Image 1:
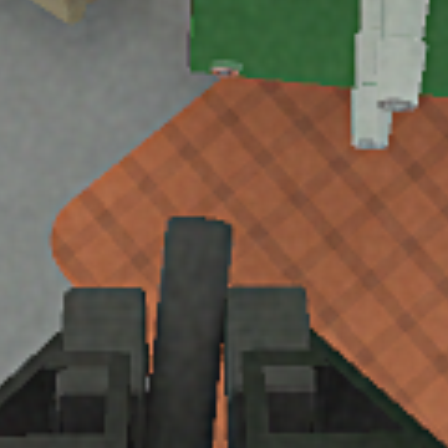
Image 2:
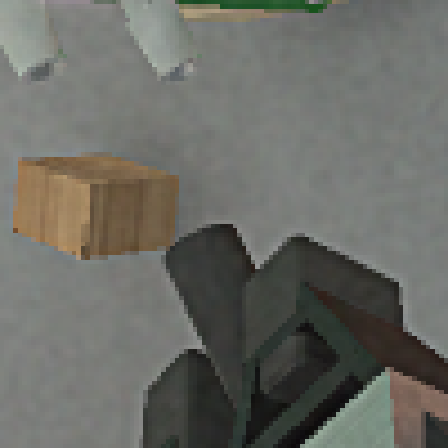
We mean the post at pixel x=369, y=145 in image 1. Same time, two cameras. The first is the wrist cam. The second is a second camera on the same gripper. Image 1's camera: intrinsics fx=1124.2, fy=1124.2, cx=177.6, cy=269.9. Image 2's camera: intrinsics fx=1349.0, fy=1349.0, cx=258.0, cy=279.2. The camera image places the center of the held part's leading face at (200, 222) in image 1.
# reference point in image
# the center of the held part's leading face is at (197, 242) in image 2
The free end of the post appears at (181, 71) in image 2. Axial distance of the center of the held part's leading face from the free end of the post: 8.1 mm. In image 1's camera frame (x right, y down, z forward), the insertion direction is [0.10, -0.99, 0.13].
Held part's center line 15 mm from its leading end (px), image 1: (187, 352)
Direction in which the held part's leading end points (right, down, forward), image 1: [0.10, -0.99, 0.13]
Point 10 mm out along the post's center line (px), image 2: (233, 170)
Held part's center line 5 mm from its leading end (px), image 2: (220, 287)
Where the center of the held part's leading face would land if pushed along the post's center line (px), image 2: (162, 172)
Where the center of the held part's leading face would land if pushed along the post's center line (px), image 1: (207, 154)
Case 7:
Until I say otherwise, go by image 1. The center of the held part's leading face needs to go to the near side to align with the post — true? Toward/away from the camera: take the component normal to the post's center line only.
Yes
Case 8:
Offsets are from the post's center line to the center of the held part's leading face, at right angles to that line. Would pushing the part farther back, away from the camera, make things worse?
Yes
